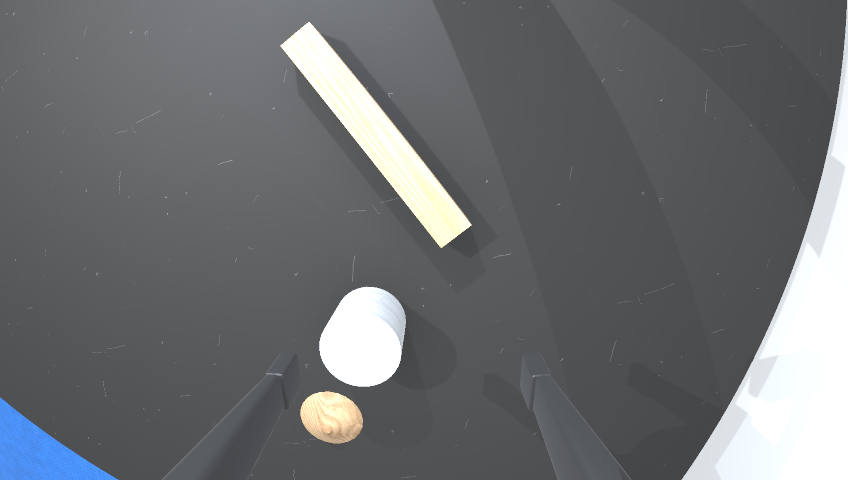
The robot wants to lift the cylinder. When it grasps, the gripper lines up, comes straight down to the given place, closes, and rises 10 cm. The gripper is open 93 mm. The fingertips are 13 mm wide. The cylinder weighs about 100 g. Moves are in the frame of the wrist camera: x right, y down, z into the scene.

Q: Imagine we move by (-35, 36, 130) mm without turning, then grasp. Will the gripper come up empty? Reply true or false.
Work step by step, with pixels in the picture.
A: Open fingertips: (305, 363) and (431, 365)
Their height above the table: 18 mm
Way in: clear.
The fingers overlap it by 34 mm from their tips.
They meet a corner or a slope.
That's too steep for friction to hold.
Answer: true
